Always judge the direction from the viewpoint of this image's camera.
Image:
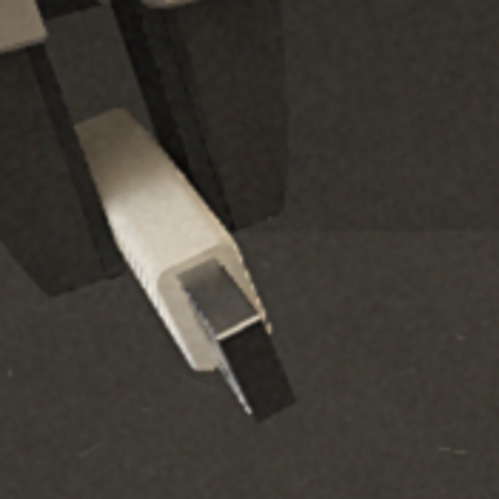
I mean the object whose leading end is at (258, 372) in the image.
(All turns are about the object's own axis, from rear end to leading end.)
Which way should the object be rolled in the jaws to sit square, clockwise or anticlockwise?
clockwise
